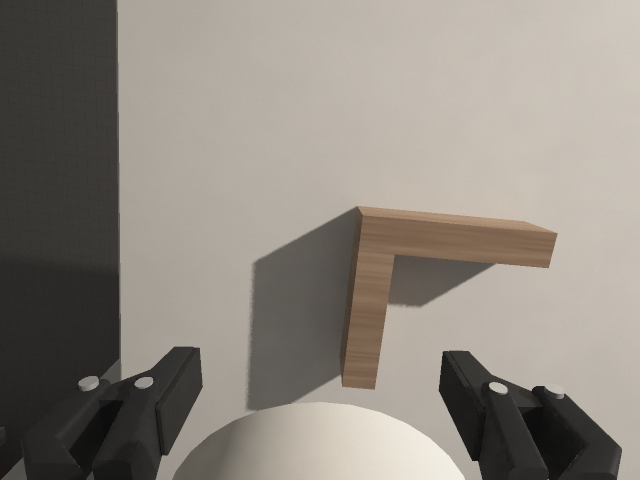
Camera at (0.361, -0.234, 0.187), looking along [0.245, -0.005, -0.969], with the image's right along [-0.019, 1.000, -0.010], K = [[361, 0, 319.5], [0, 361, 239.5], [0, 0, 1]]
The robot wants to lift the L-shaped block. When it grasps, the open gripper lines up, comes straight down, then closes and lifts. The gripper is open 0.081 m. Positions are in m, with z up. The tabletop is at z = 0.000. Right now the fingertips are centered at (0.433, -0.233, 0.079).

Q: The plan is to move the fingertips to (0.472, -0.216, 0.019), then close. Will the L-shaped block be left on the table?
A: No.

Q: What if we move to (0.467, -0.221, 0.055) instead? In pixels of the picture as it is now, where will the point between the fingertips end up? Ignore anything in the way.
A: (346, 405)

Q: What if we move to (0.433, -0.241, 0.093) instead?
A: (294, 395)
